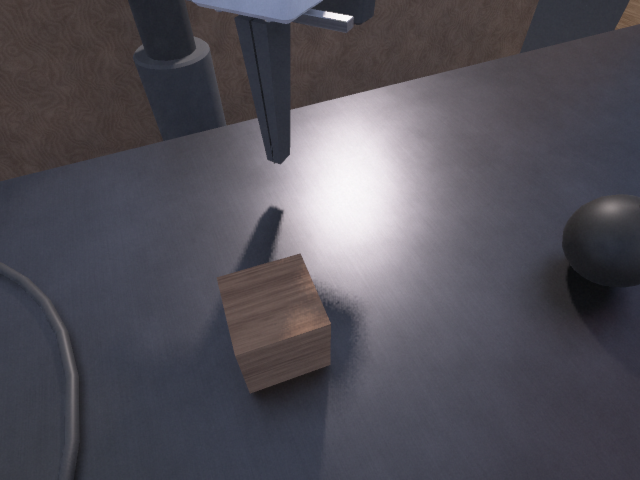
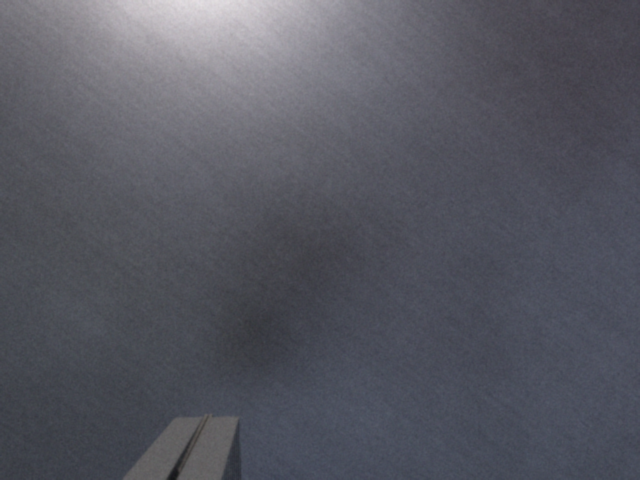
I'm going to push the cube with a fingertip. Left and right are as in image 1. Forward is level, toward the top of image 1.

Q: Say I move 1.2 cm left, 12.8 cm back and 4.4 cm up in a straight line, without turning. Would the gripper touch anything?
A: No
